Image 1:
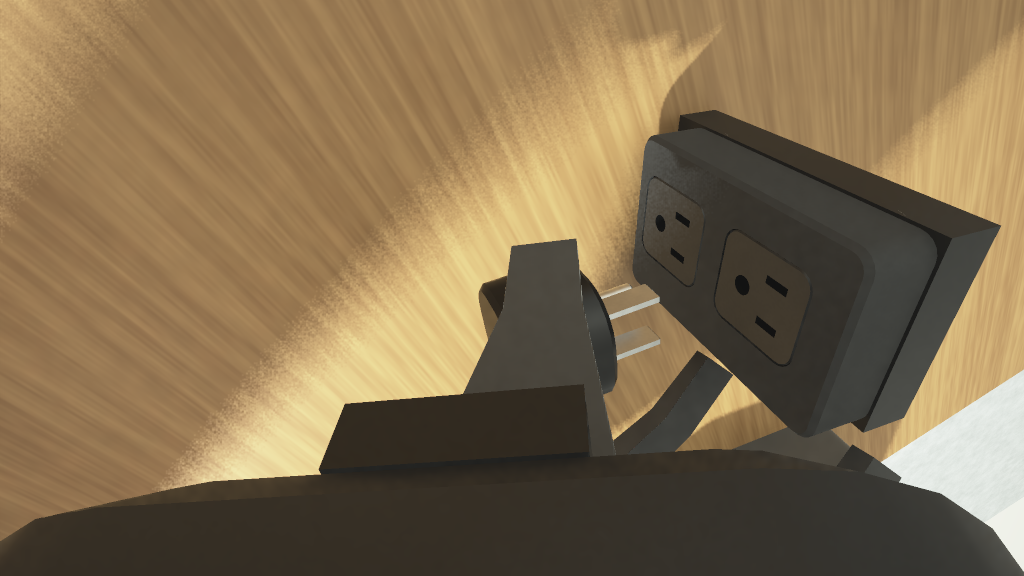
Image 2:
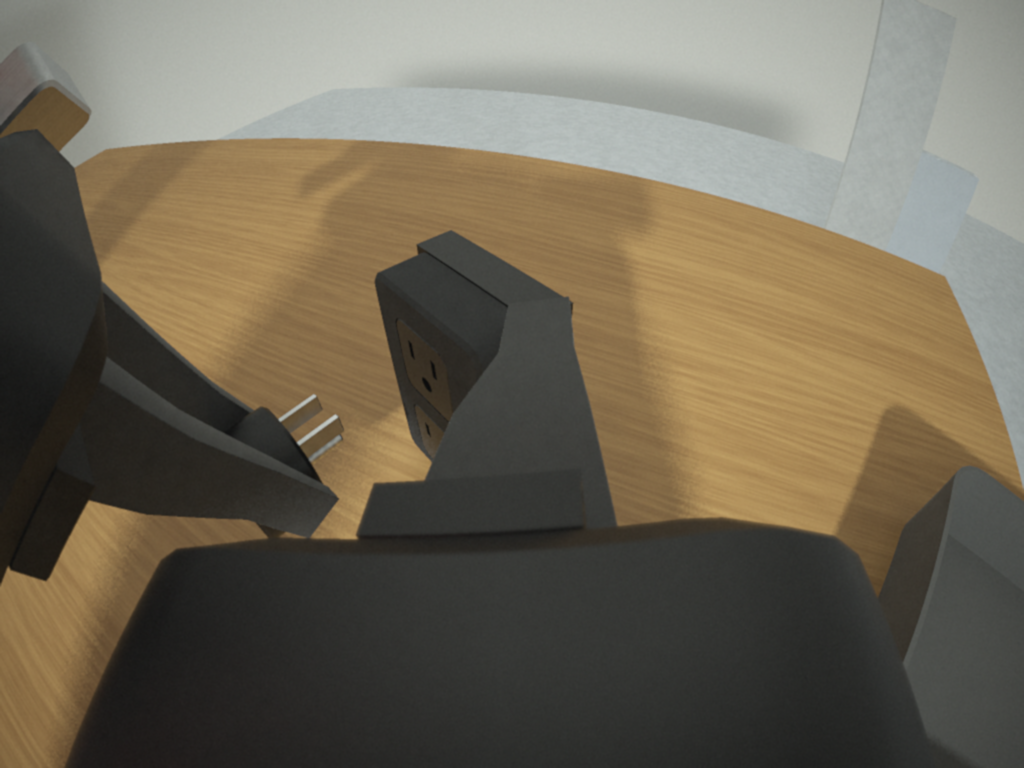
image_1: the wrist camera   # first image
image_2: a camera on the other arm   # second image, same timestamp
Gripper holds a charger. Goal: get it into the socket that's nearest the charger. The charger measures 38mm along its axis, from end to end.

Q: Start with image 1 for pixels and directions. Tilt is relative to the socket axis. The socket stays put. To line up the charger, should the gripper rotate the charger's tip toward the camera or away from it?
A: Rotate the tip 5° away from the camera.
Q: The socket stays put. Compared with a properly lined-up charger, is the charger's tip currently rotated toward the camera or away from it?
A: The tip is rotated 5° toward the camera.
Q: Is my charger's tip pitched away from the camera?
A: No.
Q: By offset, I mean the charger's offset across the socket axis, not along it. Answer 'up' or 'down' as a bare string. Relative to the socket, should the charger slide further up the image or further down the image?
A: down
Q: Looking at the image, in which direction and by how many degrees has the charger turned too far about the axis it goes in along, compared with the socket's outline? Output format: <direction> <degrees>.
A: counterclockwise 2
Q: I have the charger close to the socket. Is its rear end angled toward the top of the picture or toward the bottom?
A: Bottom
